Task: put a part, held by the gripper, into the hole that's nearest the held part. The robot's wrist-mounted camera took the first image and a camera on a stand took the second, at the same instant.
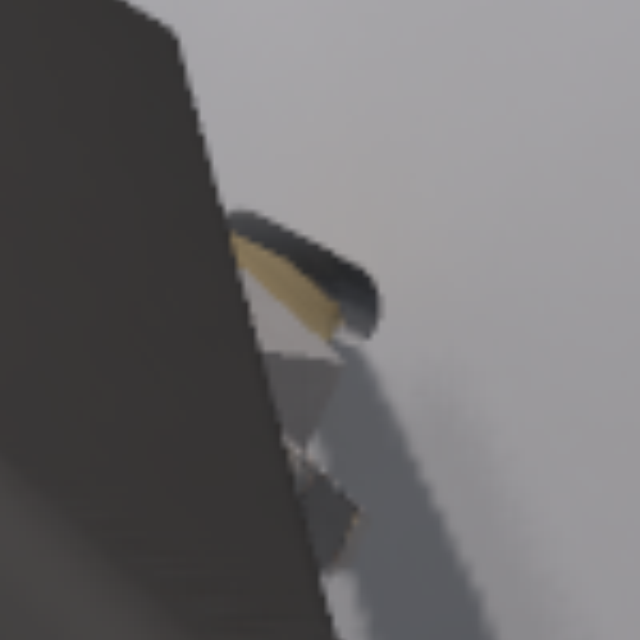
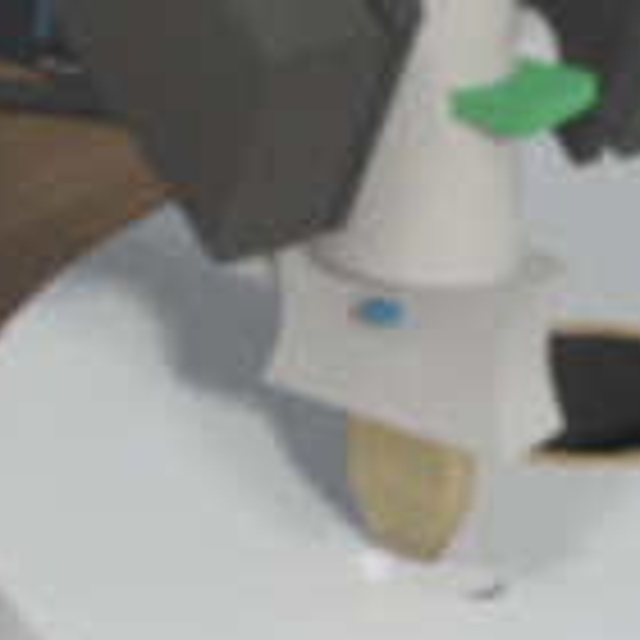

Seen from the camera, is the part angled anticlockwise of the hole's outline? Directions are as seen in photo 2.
No
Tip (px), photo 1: (306, 294)
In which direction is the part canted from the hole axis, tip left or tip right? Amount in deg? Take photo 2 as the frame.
0°
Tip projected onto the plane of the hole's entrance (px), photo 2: (405, 567)
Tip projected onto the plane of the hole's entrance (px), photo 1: (320, 294)
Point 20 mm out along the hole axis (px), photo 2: (443, 236)
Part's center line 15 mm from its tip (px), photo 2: (413, 302)
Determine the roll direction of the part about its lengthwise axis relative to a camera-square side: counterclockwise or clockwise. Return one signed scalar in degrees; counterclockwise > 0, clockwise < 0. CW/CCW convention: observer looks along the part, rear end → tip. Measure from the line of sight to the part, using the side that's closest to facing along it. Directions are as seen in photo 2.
-36
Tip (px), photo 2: (406, 550)
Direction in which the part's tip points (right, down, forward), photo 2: [0.06, 0.79, 0.62]
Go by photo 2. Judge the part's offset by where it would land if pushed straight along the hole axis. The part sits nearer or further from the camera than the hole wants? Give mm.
Further, 1 mm.
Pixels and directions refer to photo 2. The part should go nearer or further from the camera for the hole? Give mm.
Nearer, 1 mm.
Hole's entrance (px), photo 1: (295, 275)
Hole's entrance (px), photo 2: (428, 574)
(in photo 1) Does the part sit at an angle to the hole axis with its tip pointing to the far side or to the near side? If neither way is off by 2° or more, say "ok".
ok
